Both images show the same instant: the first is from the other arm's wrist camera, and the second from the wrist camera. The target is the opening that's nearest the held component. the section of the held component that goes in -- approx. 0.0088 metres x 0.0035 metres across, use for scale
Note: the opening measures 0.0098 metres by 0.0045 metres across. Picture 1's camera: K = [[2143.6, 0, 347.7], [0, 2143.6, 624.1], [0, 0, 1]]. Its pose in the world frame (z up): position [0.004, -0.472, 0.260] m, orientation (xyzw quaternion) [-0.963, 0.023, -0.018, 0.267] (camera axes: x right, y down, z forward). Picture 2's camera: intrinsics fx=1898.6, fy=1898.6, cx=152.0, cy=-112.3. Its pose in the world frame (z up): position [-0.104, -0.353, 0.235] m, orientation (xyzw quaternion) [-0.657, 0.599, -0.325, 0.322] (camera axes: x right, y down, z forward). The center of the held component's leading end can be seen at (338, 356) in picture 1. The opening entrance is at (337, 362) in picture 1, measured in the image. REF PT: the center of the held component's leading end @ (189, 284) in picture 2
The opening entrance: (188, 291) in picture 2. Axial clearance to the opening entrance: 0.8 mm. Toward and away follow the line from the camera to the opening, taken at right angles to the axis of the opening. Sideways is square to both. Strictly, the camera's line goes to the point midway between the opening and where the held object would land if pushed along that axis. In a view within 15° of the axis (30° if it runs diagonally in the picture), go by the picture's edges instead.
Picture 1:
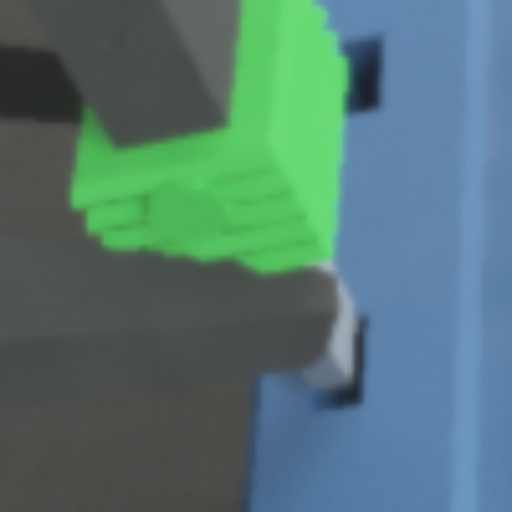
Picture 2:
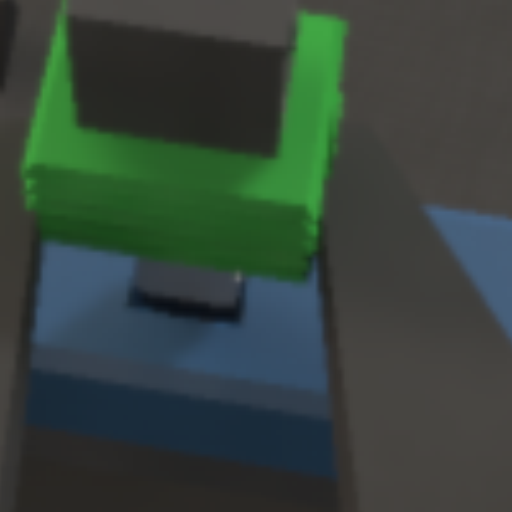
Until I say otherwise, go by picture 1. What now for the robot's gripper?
It's lined up and straight, so push it straight in.

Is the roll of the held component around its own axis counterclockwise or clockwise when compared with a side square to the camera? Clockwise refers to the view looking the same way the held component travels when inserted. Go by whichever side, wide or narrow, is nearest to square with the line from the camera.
Clockwise

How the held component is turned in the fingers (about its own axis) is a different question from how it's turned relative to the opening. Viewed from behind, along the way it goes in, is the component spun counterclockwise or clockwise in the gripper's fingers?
clockwise

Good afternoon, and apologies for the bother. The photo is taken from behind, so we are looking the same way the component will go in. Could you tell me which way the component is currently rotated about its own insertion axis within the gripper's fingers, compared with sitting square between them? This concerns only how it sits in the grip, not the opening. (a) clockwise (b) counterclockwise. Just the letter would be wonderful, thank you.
a
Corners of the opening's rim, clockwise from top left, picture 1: (317, 323), (364, 315), (358, 402), (310, 410)
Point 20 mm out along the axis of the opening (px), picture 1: (261, 216)
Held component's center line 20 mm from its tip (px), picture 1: (258, 210)
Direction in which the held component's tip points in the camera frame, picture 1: [0.32, 0.50, 0.80]
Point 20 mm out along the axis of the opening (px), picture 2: (187, 191)
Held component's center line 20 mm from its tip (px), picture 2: (188, 186)
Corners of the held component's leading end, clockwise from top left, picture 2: (153, 263), (231, 276), (226, 305), (147, 292)
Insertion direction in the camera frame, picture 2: [0.02, 0.58, 0.82]
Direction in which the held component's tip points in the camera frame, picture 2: [0.02, 0.57, 0.82]
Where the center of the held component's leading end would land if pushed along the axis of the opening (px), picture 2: (189, 288)
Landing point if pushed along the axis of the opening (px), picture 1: (341, 361)
